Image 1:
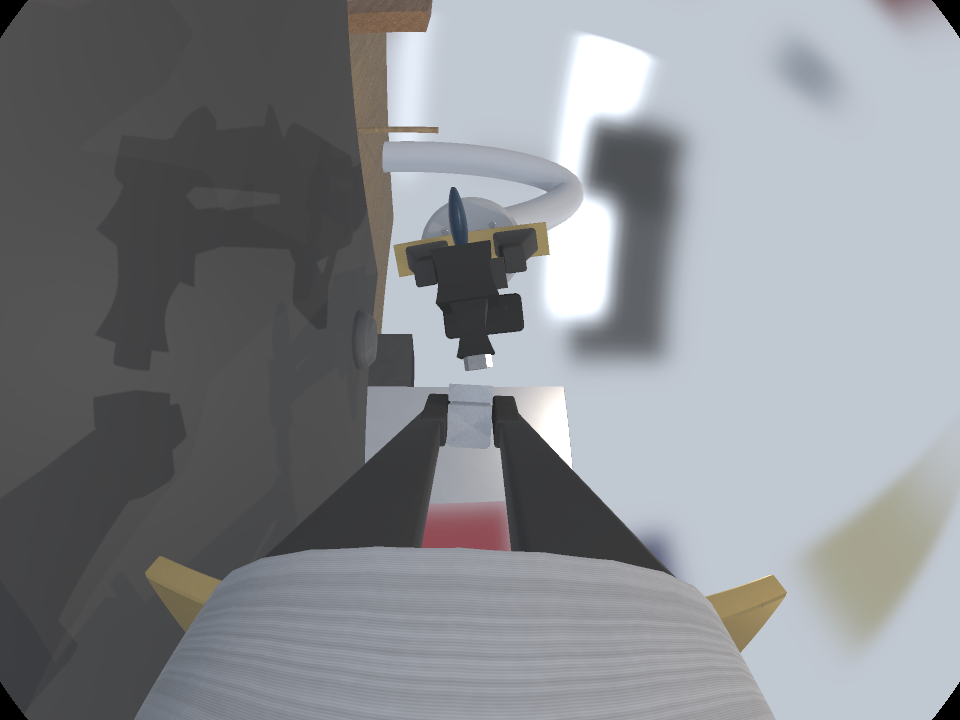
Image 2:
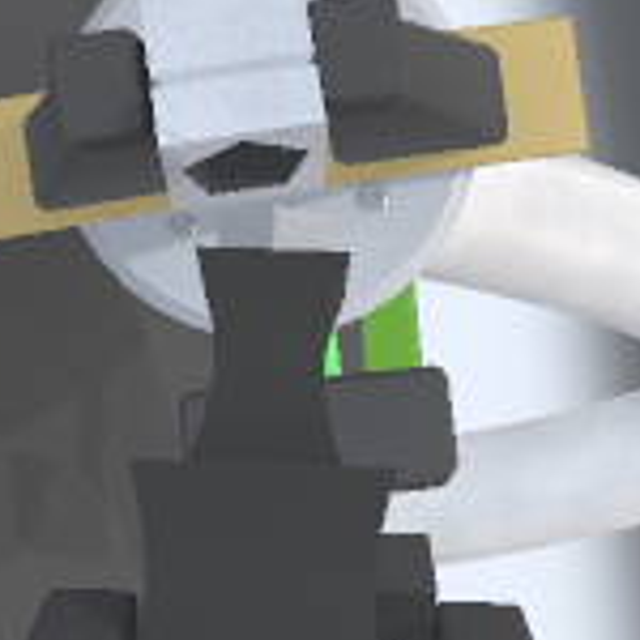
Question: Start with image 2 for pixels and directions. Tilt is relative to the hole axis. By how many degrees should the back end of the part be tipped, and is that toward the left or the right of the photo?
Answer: 11°, toward the right.
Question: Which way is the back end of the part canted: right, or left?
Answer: It's canted left.
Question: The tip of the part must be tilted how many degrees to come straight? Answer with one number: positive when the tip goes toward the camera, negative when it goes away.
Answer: -4°
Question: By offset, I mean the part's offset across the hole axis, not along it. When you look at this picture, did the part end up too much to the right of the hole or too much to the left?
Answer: right
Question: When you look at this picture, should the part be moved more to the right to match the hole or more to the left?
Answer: left
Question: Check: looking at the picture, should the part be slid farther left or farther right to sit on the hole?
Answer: Farther left
